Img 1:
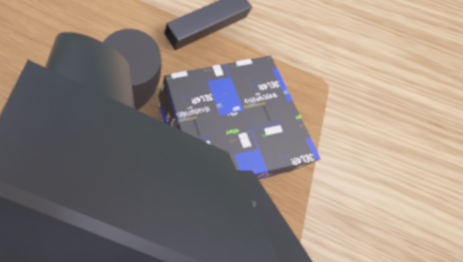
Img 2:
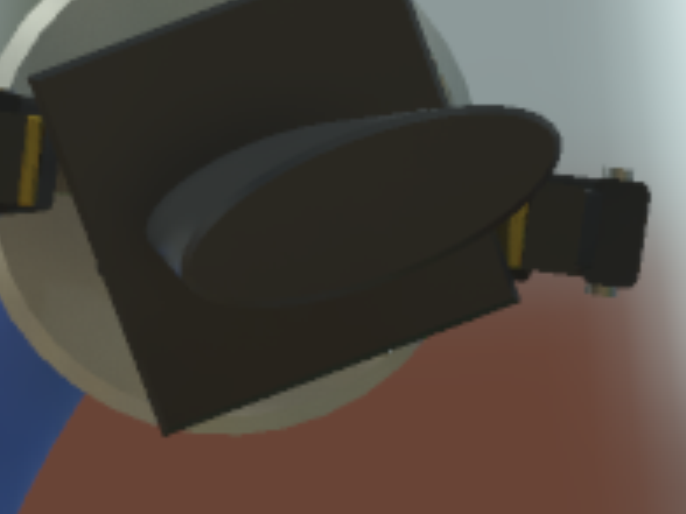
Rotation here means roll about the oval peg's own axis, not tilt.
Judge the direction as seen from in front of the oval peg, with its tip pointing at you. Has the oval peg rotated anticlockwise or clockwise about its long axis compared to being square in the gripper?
anticlockwise
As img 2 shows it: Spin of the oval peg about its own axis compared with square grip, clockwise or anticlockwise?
anticlockwise
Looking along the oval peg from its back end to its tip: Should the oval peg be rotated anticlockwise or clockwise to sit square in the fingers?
anticlockwise
